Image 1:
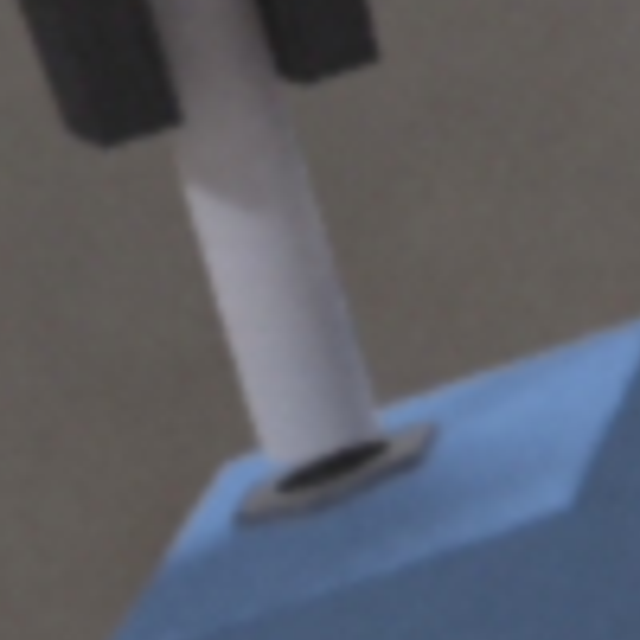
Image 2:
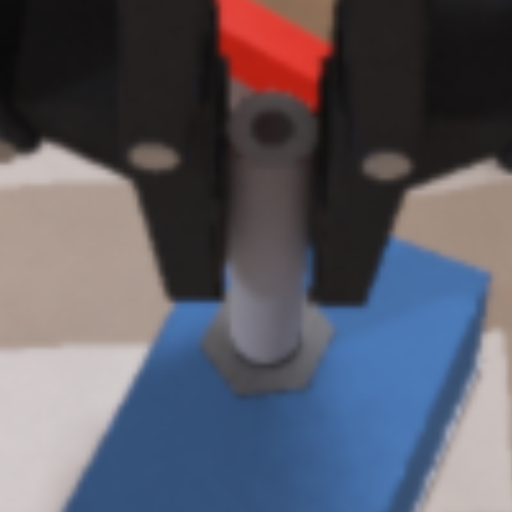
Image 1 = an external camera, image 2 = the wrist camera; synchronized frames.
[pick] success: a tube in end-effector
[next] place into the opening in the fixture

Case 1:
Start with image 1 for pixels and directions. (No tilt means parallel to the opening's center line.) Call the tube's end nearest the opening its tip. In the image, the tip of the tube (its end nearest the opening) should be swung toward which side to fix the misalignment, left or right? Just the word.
right

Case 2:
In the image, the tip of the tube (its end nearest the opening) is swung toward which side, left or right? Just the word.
left
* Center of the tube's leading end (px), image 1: (322, 442)
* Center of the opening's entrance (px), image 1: (332, 466)
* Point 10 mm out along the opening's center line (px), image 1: (288, 359)
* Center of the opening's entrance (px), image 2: (266, 336)
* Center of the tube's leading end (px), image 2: (265, 330)
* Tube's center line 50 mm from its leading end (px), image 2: (271, 147)
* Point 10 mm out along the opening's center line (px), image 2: (260, 307)
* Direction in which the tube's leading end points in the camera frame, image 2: [-0.06, 0.44, 0.89]
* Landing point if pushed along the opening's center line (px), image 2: (266, 336)
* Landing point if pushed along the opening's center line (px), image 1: (332, 466)
